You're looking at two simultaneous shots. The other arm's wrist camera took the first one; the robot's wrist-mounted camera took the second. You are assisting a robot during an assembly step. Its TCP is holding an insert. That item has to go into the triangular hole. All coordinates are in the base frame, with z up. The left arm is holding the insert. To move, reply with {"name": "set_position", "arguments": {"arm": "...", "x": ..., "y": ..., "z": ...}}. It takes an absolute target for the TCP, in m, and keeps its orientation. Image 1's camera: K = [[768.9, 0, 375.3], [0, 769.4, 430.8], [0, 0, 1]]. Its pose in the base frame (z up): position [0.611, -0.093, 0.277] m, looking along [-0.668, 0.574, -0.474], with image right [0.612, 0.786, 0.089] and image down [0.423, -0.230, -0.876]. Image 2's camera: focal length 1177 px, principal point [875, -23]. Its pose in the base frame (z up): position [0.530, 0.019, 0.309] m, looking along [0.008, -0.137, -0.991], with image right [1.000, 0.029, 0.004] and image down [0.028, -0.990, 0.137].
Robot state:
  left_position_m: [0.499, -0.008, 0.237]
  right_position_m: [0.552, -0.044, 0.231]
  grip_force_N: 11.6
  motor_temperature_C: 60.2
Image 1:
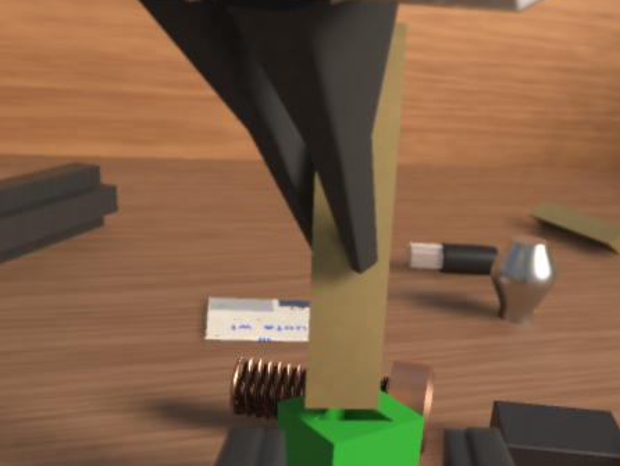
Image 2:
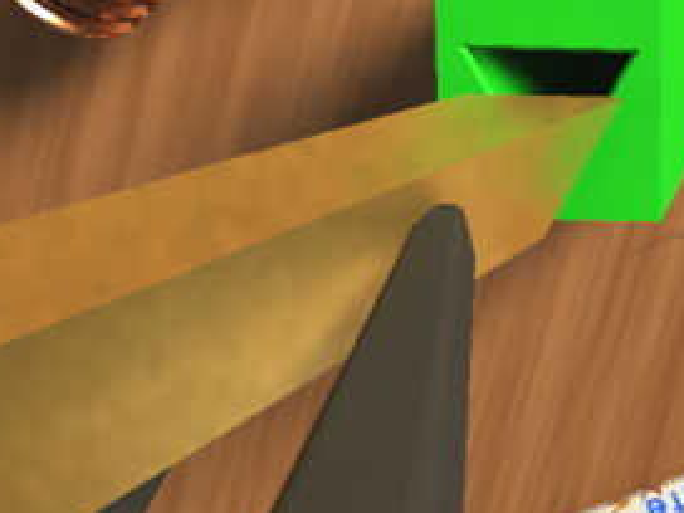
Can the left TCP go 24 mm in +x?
{"name": "set_position", "arguments": {"arm": "left", "x": 0.523, "y": -0.008, "z": 0.237}}
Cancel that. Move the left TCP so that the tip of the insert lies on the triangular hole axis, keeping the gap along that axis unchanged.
{"name": "set_position", "arguments": {"arm": "left", "x": 0.499, "y": -0.005, "z": 0.237}}
